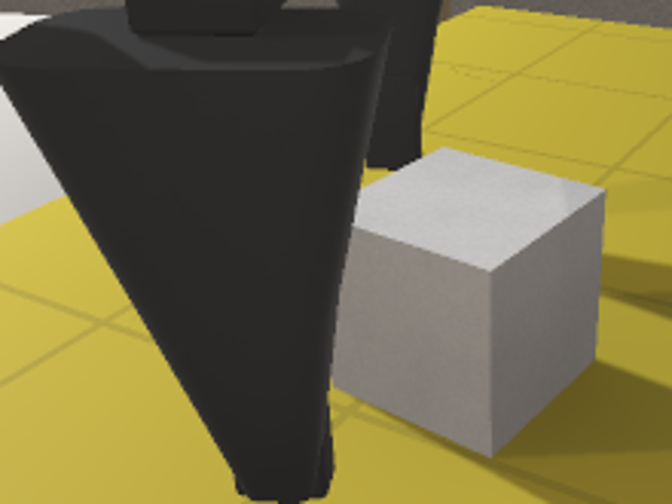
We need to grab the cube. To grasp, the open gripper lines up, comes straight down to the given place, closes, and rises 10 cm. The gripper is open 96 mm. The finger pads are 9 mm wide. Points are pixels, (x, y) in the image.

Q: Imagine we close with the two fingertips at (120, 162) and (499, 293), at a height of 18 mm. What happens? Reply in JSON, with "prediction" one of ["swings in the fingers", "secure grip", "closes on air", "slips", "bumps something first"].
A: {"prediction": "bumps something first"}
